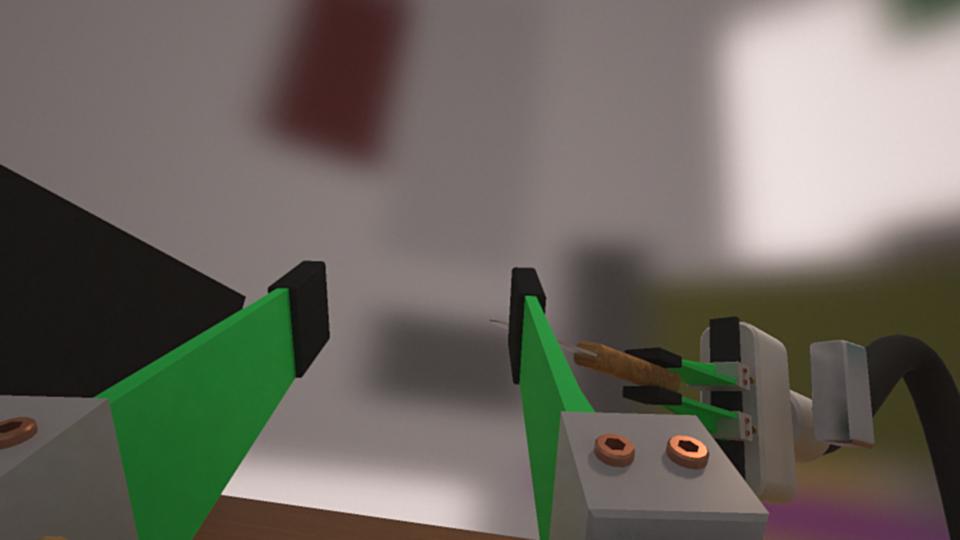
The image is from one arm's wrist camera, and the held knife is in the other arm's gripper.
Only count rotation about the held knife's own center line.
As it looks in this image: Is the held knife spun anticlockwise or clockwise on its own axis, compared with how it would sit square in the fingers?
Clockwise

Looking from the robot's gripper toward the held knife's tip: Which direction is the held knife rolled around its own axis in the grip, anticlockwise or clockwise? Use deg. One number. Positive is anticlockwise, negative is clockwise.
11

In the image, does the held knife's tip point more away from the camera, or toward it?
Toward

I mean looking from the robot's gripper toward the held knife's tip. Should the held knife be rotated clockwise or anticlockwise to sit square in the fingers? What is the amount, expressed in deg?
Clockwise, 11°
